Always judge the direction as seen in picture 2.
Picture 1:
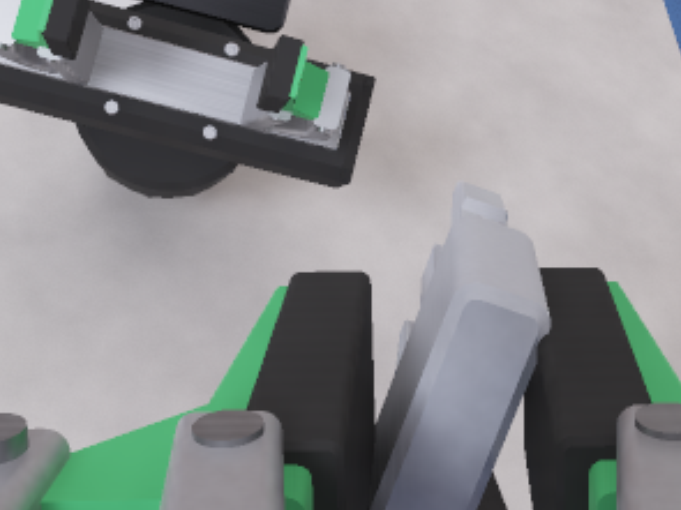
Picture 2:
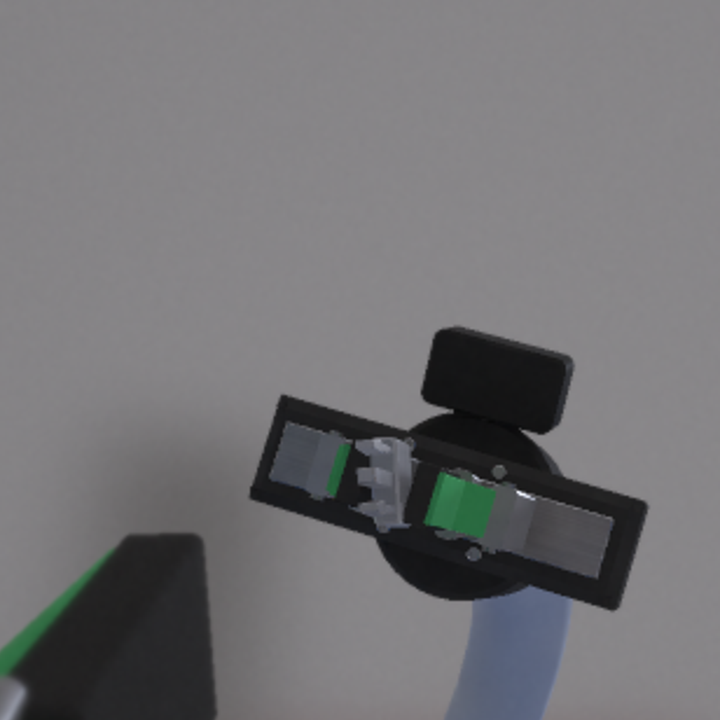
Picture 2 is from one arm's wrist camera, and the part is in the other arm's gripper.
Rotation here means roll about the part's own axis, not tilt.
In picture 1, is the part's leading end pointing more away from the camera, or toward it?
Away

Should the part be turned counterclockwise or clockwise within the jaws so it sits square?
Clockwise

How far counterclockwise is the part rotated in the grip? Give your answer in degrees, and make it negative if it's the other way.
21
